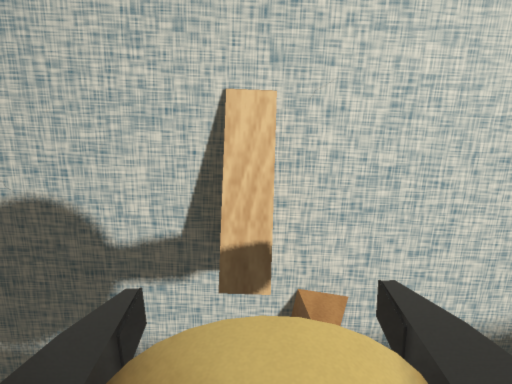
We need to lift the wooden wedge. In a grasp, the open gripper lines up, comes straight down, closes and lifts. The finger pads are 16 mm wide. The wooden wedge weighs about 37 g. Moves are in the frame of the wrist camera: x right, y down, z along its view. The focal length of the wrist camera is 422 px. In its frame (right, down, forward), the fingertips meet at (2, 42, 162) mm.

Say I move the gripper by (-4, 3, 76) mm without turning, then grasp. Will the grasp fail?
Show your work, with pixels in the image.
Open fingertips: (172, 275) and (330, 269)
Their height above the table: 21 mm
Way in: clear.
The fingers overlap it by 21 mm from their tips.
Width at the pads: 26 mm
Once gripped, the pads press on it head-on.
Weight: about 37 g
Center of mass: (247, 210), 33 mm horizontally from the middle of where it's gripped
The pads can hold that.
Answer: No.

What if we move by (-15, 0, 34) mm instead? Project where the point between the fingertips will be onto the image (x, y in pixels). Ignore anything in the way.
(228, 282)
